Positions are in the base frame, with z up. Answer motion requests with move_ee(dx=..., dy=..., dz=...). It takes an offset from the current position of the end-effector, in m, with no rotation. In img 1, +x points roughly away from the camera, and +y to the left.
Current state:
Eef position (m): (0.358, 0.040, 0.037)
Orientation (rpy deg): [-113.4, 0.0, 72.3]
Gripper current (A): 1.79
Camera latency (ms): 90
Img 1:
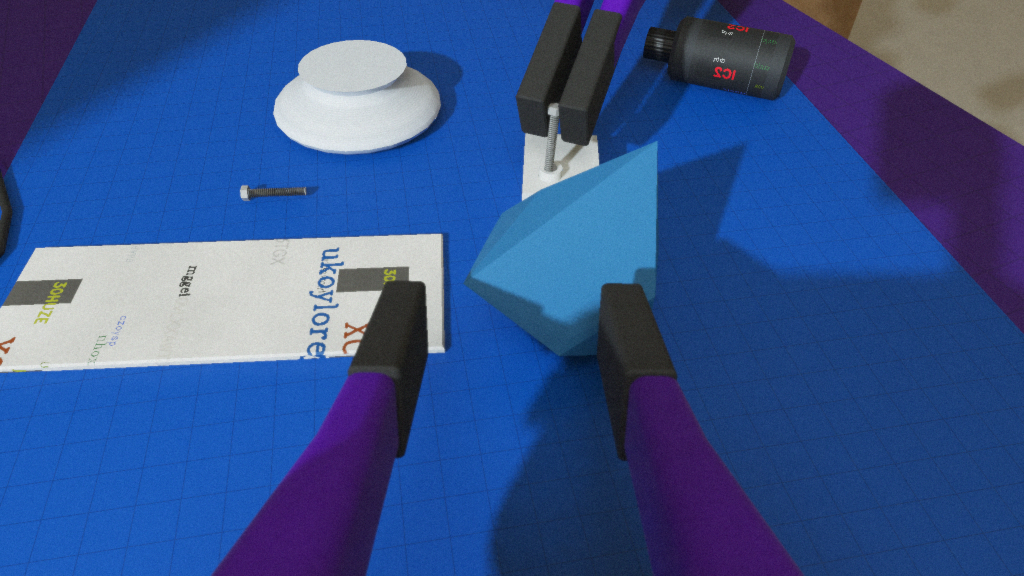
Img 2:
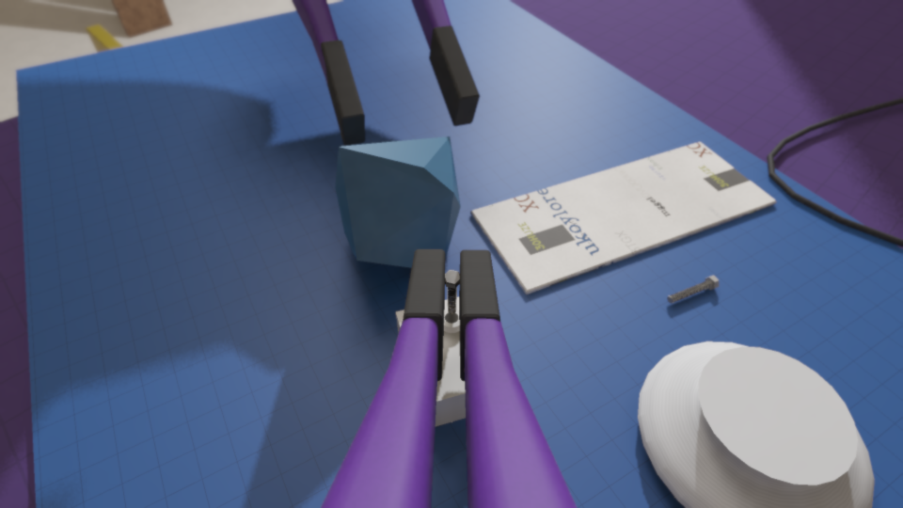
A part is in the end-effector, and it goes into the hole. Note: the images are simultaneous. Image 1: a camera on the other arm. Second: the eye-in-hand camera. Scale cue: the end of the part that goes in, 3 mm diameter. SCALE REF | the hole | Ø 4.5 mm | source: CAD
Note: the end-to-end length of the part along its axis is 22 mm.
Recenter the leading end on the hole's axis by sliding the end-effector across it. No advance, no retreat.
move_ee(dx=0.002, dy=-0.001, dz=0.000)
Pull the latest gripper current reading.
1.79 A
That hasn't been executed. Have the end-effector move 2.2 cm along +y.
move_ee(dx=0.000, dy=0.022, dz=0.000)
